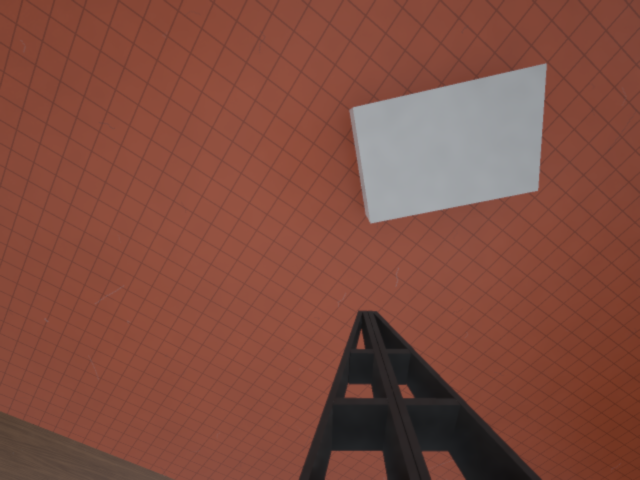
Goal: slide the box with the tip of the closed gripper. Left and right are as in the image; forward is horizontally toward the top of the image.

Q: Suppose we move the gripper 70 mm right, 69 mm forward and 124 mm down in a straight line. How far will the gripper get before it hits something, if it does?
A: About 119 mm
